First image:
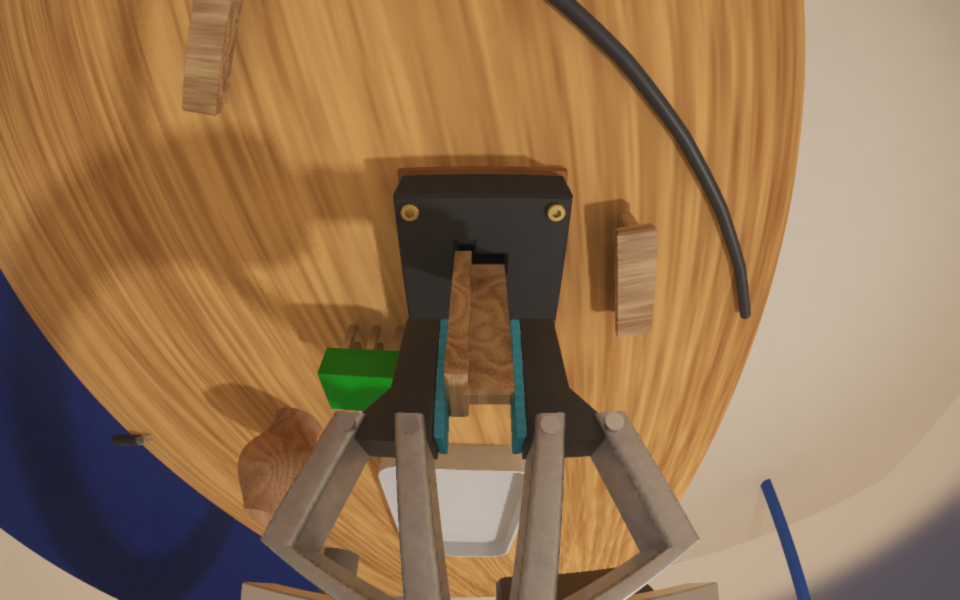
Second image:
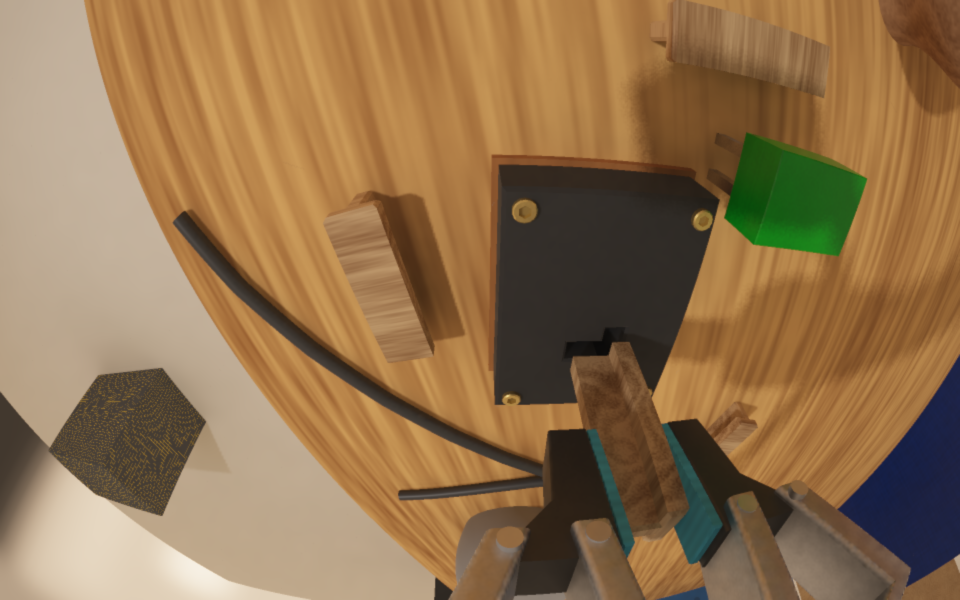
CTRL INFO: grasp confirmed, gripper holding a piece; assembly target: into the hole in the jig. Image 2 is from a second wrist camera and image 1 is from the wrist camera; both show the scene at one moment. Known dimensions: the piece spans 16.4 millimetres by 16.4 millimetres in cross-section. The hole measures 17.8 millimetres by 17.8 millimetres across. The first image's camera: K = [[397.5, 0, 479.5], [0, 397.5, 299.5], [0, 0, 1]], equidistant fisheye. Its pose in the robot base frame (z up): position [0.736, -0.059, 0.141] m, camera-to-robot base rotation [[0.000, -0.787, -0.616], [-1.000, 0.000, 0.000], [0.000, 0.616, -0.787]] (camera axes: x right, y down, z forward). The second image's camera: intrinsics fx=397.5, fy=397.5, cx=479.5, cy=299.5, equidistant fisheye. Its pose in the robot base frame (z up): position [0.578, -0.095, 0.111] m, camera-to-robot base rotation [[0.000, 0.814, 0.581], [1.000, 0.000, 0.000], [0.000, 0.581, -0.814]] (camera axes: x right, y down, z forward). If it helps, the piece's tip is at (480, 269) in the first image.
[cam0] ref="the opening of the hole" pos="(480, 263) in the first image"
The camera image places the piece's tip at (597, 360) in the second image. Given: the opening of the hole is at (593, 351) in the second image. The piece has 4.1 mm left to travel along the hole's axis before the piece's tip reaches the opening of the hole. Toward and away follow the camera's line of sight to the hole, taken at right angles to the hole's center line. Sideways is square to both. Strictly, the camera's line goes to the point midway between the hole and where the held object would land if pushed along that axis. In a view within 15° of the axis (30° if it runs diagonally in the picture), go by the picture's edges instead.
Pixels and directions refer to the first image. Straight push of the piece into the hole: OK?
Yes. It's lined up and straight, so guide it straight in.
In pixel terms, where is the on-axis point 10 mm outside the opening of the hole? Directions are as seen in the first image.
(480, 279)
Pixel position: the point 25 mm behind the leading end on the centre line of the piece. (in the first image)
(480, 317)
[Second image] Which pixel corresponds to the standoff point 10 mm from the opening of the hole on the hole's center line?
(600, 374)
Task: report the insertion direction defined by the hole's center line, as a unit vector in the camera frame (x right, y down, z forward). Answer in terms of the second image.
[0.00, -0.58, 0.81]
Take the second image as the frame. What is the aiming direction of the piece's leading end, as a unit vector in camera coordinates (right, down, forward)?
[0.00, -0.58, 0.81]
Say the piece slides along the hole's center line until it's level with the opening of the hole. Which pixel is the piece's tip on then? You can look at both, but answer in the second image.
(594, 351)
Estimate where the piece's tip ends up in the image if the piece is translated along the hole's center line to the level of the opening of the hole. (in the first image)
(480, 263)
